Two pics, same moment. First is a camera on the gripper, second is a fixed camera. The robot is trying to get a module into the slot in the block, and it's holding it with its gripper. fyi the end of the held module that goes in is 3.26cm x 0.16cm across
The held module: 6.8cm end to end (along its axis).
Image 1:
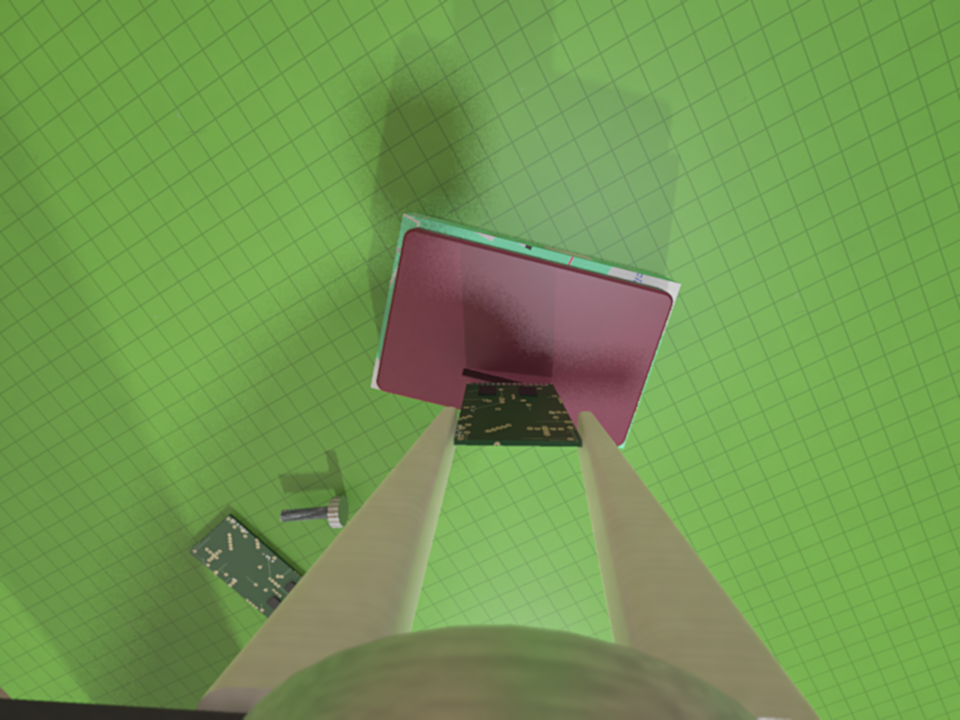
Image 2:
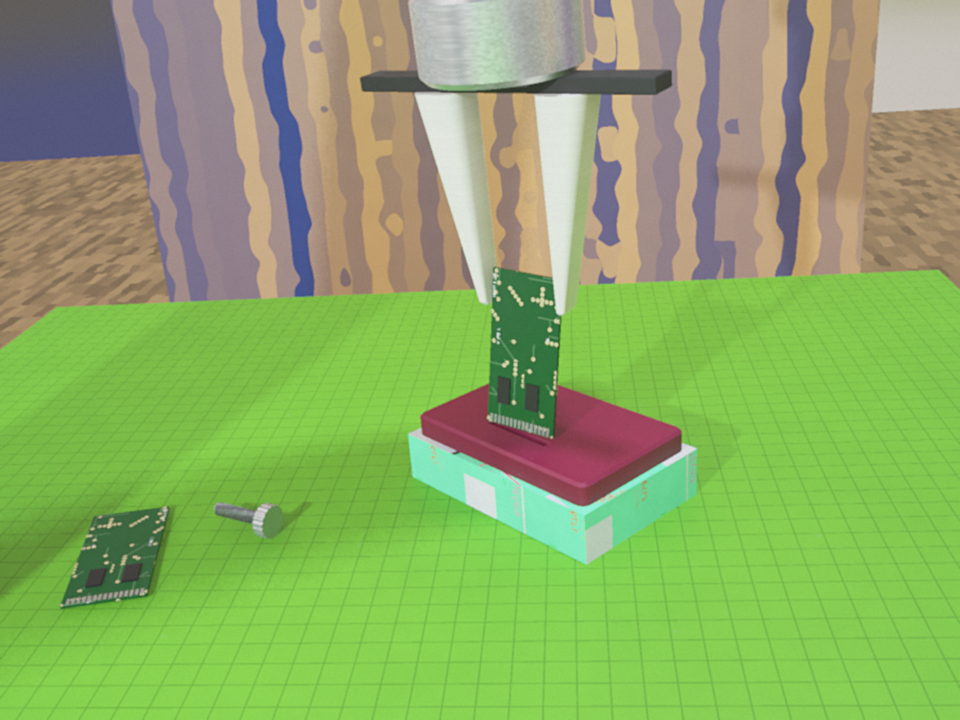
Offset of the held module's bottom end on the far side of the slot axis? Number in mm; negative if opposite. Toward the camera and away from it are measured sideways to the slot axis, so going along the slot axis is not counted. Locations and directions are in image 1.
0.2
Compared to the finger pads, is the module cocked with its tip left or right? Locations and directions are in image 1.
Left
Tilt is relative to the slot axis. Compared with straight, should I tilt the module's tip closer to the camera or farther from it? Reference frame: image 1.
Closer to the camera.
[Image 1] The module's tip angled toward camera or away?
away
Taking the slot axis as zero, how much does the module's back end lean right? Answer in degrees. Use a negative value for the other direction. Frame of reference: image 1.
2
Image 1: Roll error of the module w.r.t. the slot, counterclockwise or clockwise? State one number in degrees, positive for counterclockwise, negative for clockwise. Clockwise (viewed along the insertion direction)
13
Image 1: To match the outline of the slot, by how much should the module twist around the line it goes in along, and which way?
Clockwise, 13°.
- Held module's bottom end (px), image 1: (509, 384)
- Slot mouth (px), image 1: (506, 382)
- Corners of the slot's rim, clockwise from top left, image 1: (463, 368), (550, 389), (547, 396), (462, 375)
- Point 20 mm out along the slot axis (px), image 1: (505, 401)
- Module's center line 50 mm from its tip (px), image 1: (515, 423)
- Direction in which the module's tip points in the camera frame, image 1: [0.00, -0.17, 0.99]
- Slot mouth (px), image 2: (518, 432)
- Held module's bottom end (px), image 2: (520, 429)
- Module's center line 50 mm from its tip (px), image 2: (525, 315)
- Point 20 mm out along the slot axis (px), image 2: (515, 389)
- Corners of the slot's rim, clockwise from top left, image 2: (488, 422), (493, 420), (549, 443), (544, 445)
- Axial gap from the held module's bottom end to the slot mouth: 2.2 mm
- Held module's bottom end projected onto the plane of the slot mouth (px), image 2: (520, 433)
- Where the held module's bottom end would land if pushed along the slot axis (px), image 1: (509, 383)
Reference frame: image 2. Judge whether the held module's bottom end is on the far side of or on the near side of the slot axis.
Near side
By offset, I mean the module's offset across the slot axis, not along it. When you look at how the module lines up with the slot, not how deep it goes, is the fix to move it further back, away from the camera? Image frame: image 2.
Yes
